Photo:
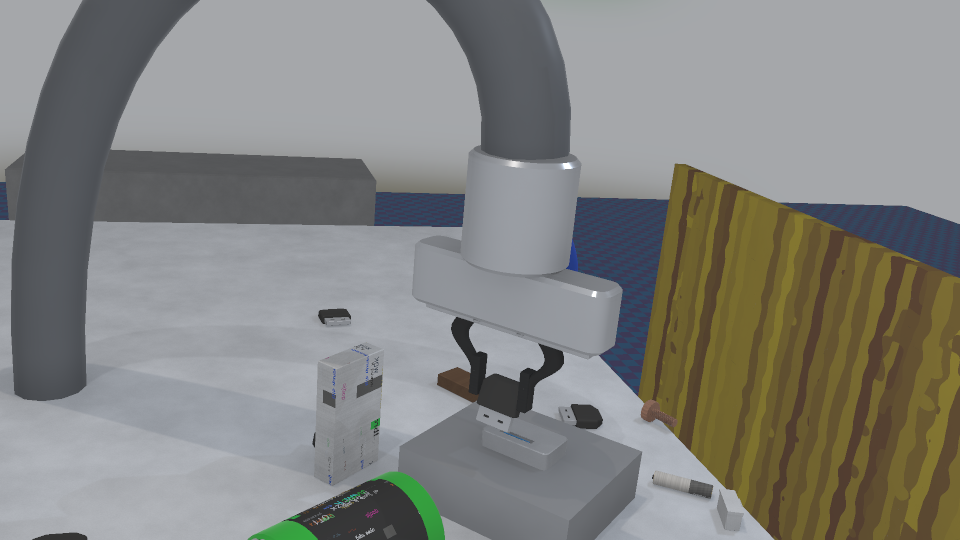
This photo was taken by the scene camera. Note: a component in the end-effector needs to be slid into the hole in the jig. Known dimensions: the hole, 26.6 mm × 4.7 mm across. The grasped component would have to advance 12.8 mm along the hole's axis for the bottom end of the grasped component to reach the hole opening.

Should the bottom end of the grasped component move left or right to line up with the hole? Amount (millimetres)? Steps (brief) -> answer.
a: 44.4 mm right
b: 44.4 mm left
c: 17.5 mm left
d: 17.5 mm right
Bottom at (492, 426), hole at (516, 436)
Gap along the axis ≈ 12.8 mm
Pushed straight in, it lands at (490, 442)
Its miss has a component of 25.0 px left
Scale that way ≈ 1.43 px/mm
Offset = 25.0 / 1.43 = 17.5 mm
Answer: d
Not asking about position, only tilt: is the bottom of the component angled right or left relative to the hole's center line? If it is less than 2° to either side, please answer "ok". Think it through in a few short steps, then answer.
Bottom at (492, 426)
30 mm back along its center line: (504, 384)
If it were straight, that would be at (496, 386)
The difference has a component of 7.9 px right
At about 1.46 px/mm, that's 7.9 / 1.46 = 5.4 mm
Its tail end leans asin(5.4 / 30) = 10° that way, so its bottom points left
Answer: left
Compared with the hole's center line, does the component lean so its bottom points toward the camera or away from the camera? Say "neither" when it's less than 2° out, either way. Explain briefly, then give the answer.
If it were straight, the component would be seen about 62° from end-on
It's seen about 79° from end-on
Its tail end leans 79 - 62 = 17° away from the camera, so its bottom points toward the camera
Answer: toward
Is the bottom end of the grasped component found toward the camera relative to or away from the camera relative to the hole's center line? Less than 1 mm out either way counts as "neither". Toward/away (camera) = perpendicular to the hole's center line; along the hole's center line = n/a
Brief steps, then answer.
Bottom at (492, 426), hole at (516, 436)
Gap along the axis ≈ 12.8 mm
Pushed straight in, it lands at (490, 442)
Its miss has a component of 9.4 px toward the camera
Scale that way ≈ 0.69 px/mm
Offset = 9.4 / 0.69 = 13.6 mm
Answer: toward
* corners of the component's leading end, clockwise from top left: (475, 419), (478, 419), (510, 432), (507, 432)
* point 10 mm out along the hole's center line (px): (518, 423)
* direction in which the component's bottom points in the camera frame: [-0.28, 0.96, 0.02]
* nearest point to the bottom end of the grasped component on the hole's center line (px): (518, 419)
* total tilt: 20°
